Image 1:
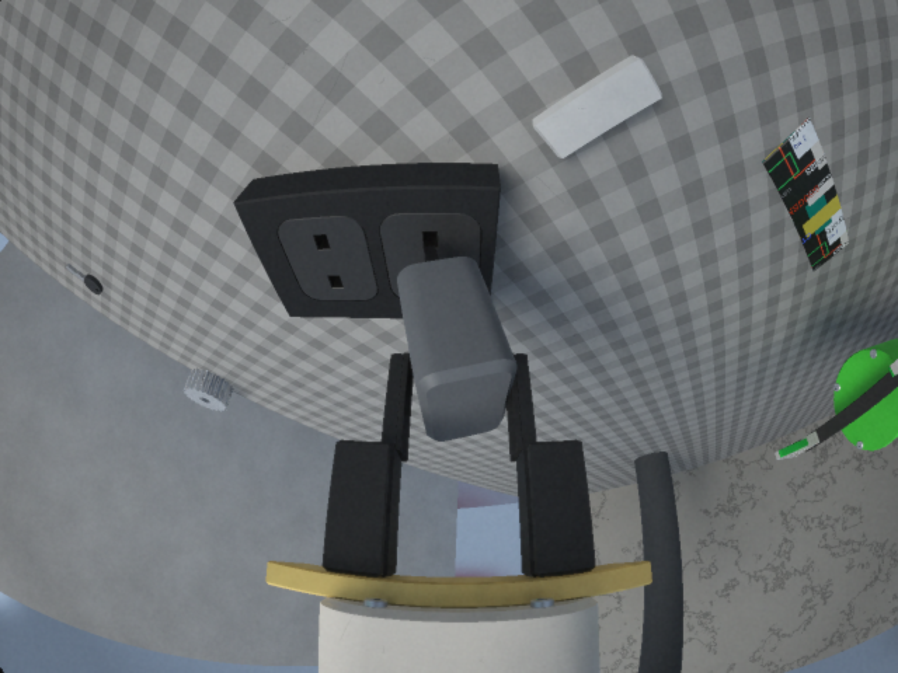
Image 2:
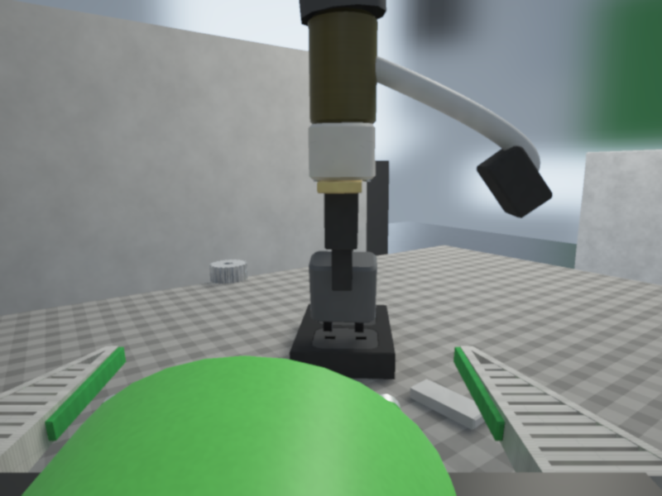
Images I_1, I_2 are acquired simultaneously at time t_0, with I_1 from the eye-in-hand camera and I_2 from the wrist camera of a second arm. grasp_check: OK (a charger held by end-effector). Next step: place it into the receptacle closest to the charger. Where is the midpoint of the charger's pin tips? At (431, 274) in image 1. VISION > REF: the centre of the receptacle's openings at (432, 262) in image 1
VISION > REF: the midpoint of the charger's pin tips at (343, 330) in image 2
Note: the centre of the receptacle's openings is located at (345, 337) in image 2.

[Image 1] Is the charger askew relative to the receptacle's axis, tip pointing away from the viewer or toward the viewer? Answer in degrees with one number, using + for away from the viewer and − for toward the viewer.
3
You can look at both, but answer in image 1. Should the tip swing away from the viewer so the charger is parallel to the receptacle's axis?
no
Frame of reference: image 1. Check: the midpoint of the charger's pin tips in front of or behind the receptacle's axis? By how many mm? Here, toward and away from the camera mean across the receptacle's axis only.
1.4 mm behind
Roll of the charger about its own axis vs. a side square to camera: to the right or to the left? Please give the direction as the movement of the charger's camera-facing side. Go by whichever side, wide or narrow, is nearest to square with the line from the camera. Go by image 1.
right
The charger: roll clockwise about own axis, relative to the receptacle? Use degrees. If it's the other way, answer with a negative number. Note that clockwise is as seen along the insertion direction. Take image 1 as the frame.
0
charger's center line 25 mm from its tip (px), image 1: (444, 324)
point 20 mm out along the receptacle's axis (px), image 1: (427, 301)
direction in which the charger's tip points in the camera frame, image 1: [-0.23, -0.78, 0.58]
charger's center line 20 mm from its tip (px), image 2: (343, 307)
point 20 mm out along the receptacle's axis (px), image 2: (345, 311)
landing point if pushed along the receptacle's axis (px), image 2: (343, 337)
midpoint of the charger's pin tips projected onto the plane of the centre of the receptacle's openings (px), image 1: (432, 265)
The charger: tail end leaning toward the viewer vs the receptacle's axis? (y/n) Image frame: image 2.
yes
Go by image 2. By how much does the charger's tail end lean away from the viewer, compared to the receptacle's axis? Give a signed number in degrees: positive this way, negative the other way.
-15
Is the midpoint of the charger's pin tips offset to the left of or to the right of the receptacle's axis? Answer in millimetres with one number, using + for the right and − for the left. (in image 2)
-1.4
